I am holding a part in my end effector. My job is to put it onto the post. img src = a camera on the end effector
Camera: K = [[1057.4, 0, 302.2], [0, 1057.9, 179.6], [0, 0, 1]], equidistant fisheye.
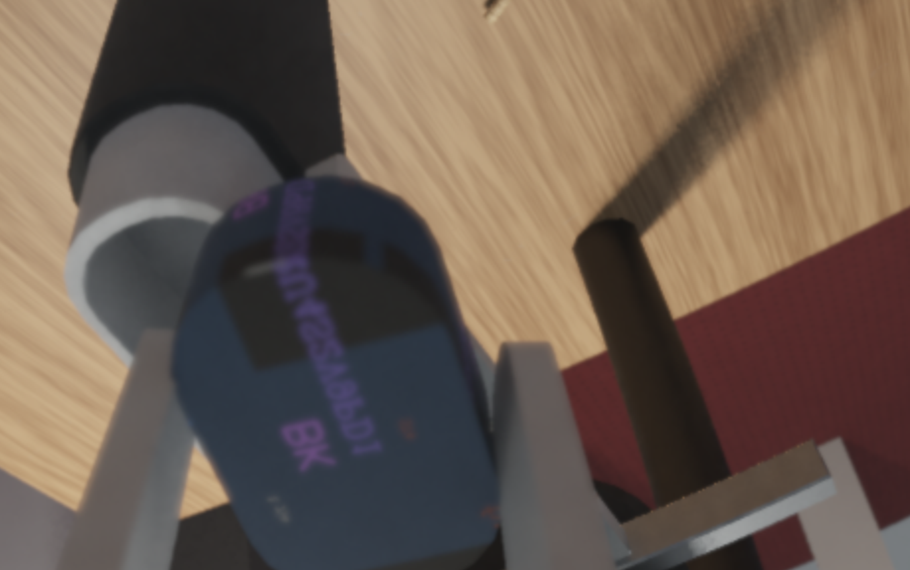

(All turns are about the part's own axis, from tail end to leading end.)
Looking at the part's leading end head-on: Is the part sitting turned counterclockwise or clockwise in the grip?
clockwise

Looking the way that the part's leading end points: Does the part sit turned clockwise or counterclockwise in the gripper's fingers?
counterclockwise

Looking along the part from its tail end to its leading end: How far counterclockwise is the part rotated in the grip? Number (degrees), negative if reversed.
+20

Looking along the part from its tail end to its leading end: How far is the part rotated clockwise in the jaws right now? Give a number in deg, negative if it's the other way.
-20
